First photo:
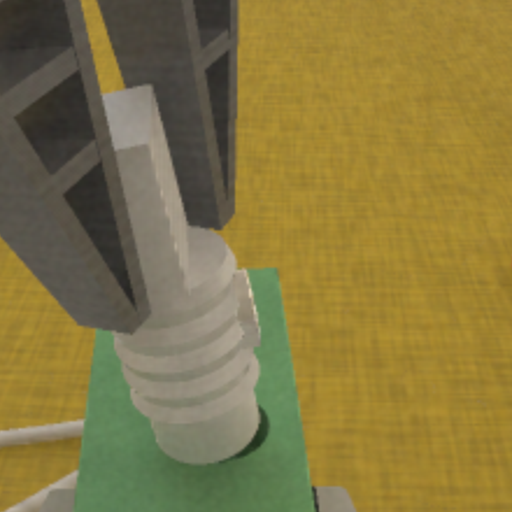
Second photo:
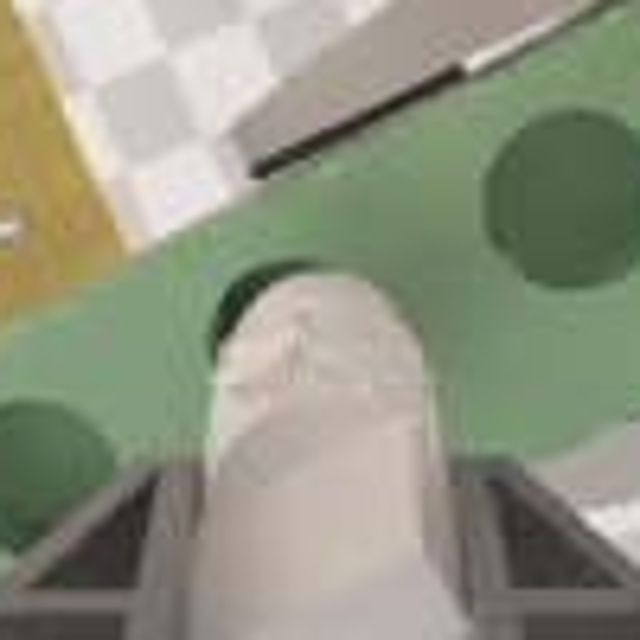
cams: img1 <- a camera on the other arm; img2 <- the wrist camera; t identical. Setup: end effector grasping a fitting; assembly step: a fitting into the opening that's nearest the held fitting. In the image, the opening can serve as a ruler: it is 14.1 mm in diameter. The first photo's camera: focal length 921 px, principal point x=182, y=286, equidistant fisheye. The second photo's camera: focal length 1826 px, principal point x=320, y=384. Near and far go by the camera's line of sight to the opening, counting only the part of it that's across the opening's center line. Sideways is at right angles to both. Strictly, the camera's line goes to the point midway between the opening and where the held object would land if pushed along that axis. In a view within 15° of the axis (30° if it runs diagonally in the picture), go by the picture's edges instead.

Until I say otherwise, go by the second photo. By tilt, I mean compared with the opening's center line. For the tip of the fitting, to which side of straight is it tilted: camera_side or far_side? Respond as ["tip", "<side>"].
["tip", "camera_side"]

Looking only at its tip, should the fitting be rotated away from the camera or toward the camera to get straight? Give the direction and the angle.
Away from the camera, 6°

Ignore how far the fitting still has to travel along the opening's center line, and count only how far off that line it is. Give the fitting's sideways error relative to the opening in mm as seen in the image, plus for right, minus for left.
+2.1 mm

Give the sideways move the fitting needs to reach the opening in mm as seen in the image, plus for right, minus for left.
-2.1 mm

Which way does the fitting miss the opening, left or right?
right

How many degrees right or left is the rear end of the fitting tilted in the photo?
8° right.

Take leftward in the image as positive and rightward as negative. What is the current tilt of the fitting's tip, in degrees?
8°

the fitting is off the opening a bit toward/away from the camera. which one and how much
toward, 0.9 mm

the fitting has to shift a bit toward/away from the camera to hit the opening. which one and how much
away, 0.9 mm

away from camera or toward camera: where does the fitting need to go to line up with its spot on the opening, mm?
away from camera, 0.9 mm
